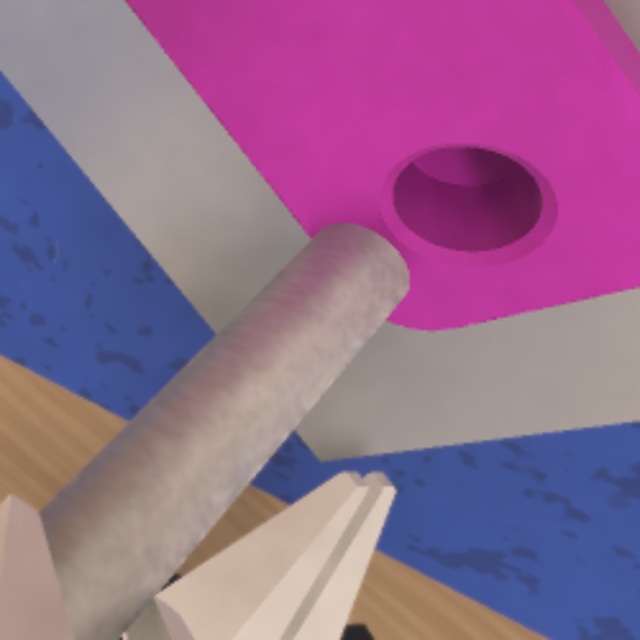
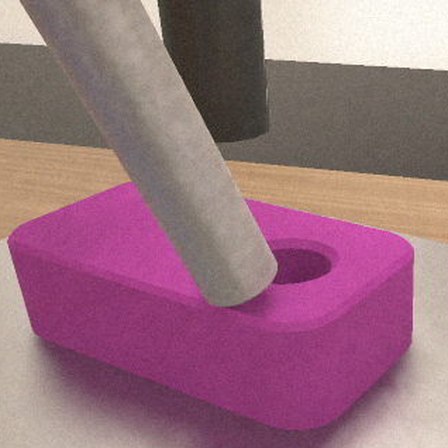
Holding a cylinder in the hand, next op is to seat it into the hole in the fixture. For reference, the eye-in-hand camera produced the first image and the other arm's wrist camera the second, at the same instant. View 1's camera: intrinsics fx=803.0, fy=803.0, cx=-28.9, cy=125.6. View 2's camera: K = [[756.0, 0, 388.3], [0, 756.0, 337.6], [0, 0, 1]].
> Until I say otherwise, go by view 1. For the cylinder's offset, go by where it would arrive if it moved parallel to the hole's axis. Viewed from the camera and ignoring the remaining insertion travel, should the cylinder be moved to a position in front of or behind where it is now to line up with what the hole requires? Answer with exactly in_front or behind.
in_front

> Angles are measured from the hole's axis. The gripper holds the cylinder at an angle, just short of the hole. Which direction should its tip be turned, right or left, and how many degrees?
Left, 21 degrees

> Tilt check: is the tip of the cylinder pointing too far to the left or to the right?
right

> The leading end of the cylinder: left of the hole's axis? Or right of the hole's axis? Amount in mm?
left, 11 mm

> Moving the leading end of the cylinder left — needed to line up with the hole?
no

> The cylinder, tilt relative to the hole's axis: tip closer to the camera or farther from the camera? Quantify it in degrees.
closer, 1 degree
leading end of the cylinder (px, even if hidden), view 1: (362, 261)
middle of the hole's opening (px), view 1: (464, 207)
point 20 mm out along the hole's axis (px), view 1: (460, 308)
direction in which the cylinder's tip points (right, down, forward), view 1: [0.74, -0.46, 0.50]
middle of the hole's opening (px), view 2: (286, 259)
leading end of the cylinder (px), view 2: (242, 283)
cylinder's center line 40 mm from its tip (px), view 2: (120, 68)
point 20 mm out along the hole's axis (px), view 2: (278, 157)
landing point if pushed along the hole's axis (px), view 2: (244, 294)
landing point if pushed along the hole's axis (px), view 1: (364, 251)
